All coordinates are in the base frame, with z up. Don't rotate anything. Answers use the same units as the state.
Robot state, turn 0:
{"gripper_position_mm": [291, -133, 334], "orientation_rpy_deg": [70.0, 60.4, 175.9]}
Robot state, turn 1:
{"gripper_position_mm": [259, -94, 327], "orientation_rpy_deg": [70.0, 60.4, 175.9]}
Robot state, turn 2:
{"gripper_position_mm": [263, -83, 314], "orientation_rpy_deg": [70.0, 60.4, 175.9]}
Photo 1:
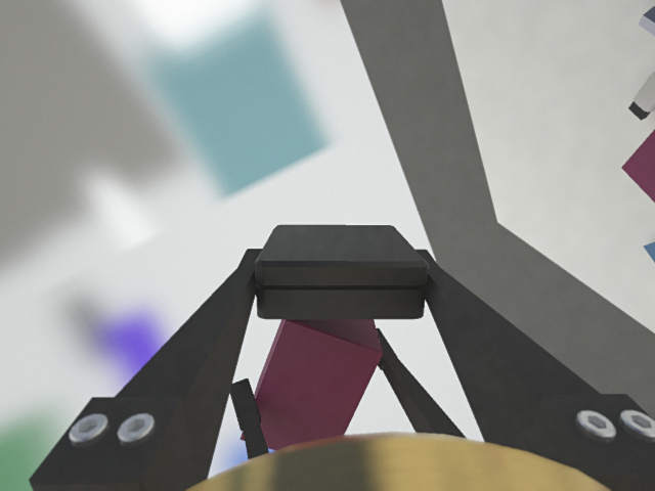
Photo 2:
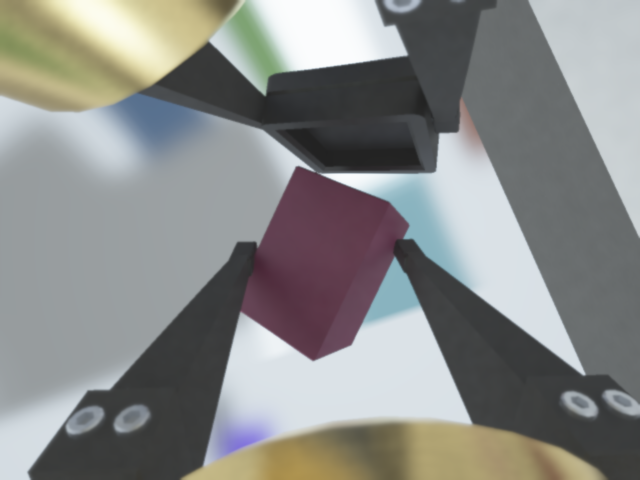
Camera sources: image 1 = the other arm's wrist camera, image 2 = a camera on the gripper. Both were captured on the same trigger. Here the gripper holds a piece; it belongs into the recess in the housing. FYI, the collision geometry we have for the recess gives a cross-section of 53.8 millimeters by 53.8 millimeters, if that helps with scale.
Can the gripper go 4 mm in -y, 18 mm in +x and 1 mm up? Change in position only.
[18, -4, 1]
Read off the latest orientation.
[70.0, 60.4, 175.9]
